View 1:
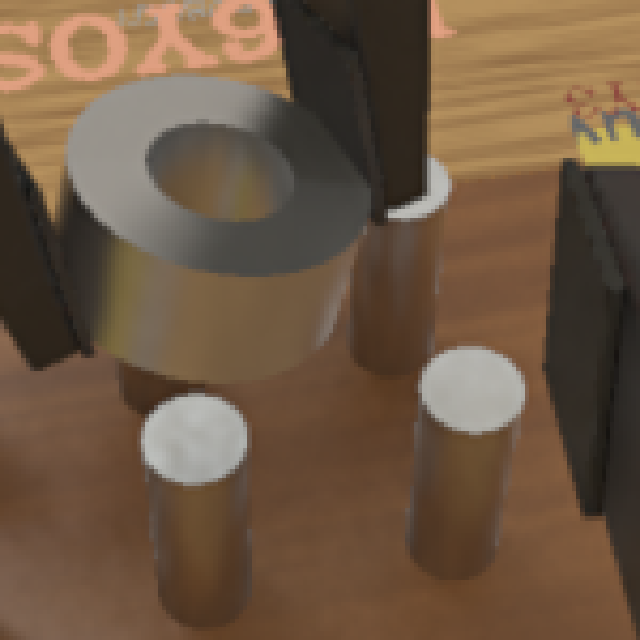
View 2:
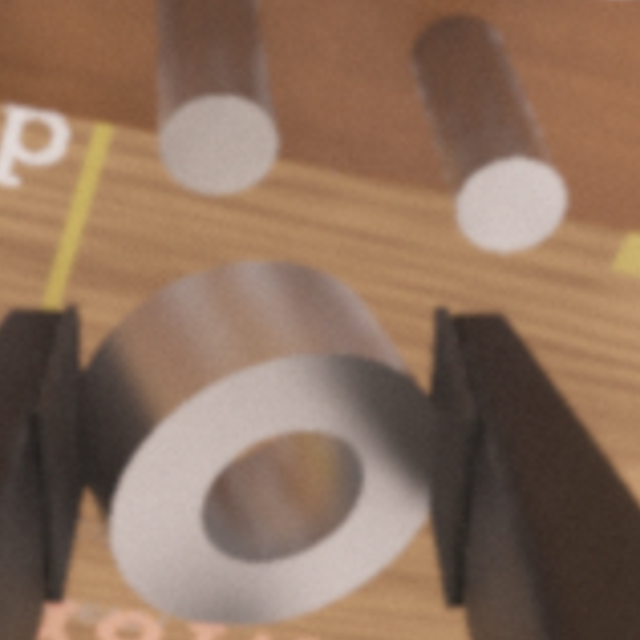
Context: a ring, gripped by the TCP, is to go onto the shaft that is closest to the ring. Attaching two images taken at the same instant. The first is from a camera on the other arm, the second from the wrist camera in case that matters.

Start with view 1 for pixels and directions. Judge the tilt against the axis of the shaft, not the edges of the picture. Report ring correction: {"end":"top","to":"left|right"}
{"end":"top","to":"left"}

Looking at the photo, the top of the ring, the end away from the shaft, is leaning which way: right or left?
right

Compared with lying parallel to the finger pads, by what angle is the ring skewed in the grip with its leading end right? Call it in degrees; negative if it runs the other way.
-19

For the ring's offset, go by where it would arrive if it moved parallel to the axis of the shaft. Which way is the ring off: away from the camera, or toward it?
toward

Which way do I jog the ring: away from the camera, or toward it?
away

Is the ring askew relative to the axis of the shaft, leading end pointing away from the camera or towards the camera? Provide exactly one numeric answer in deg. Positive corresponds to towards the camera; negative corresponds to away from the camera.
8

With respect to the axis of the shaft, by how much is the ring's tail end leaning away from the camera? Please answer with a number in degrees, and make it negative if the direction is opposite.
8
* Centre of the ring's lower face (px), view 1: (194, 278)
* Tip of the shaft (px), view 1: (194, 438)
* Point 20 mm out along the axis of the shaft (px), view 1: (187, 324)
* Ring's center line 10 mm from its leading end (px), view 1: (214, 195)
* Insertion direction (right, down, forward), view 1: [0.00, 0.64, 0.77]
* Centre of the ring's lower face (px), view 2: (230, 398)
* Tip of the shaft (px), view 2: (219, 145)
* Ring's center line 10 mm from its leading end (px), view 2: (271, 475)
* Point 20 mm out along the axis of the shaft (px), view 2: (230, 267)
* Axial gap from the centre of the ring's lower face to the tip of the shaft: 32.3 mm
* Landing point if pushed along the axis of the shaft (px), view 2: (212, 182)
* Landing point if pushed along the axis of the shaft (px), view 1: (206, 471)

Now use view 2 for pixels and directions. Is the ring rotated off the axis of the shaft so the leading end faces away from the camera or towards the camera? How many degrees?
Away, 2 degrees
